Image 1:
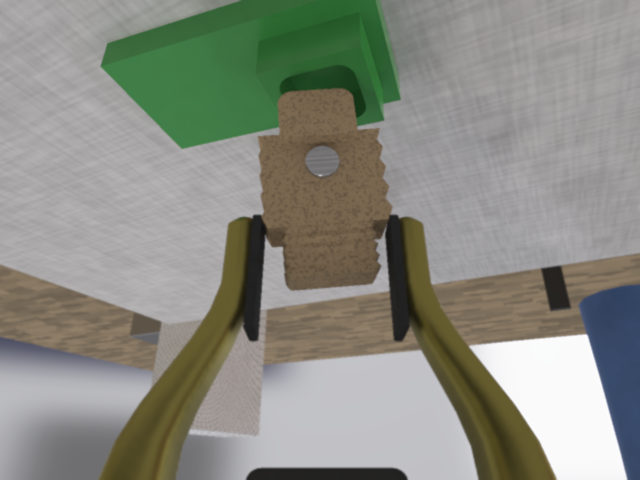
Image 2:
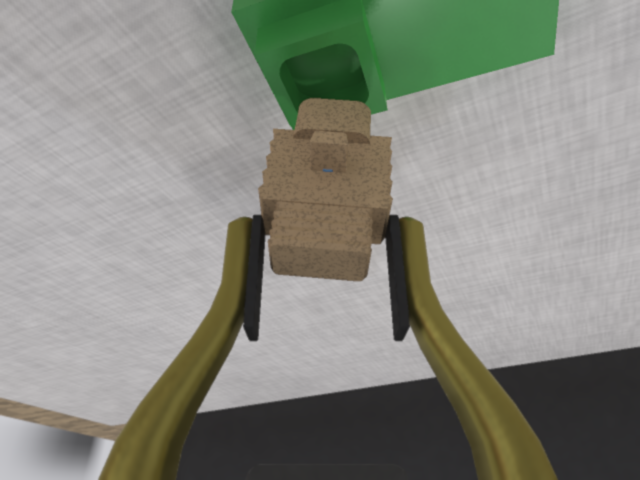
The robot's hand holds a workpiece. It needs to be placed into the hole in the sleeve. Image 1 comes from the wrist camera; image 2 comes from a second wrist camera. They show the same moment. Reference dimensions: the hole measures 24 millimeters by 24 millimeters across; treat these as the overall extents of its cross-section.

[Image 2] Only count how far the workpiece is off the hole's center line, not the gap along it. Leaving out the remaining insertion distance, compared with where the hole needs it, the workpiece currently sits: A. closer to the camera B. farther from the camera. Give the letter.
B
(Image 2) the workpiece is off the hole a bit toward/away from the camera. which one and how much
away, 7 mm
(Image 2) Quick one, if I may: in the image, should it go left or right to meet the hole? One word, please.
left
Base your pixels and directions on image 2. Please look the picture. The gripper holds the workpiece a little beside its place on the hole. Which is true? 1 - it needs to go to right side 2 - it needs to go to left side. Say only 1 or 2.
2
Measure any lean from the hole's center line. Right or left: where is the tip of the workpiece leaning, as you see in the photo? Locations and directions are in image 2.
right
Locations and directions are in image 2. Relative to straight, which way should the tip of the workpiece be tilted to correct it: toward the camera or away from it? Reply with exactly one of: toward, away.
toward
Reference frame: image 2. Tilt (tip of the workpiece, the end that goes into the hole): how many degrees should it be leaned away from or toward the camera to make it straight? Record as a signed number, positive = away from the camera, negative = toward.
-5°
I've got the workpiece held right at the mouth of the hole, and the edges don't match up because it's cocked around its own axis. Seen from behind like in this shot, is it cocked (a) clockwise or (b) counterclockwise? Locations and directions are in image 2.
a
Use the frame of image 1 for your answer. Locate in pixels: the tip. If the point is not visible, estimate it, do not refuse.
(315, 112)
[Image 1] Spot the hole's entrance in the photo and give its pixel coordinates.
(323, 98)
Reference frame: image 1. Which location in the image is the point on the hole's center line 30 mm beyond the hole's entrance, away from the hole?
(323, 178)
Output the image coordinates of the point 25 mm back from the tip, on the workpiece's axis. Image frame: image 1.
(322, 188)
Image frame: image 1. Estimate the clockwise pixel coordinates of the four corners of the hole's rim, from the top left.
(273, 80), (350, 60), (369, 115), (301, 130)
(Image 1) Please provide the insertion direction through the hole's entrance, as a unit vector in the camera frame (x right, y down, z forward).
[0.01, -0.90, 0.44]
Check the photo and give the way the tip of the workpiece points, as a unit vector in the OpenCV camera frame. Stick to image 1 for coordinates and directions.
[-0.09, -0.93, 0.36]
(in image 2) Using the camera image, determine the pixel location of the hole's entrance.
(325, 84)
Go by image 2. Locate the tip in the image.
(334, 128)
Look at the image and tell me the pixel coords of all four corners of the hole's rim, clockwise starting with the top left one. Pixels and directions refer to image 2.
(273, 63), (352, 38), (372, 104), (302, 123)
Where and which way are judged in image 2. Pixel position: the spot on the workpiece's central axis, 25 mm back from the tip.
(327, 185)
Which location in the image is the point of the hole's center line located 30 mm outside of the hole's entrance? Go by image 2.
(326, 155)
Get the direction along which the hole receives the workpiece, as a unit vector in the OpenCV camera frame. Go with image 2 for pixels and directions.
[-0.01, -0.83, 0.56]
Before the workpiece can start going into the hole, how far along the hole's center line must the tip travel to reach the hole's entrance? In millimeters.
12 mm
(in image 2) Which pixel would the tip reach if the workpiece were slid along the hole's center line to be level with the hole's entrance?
(333, 102)
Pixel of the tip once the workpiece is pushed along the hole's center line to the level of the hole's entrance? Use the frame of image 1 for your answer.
(315, 82)
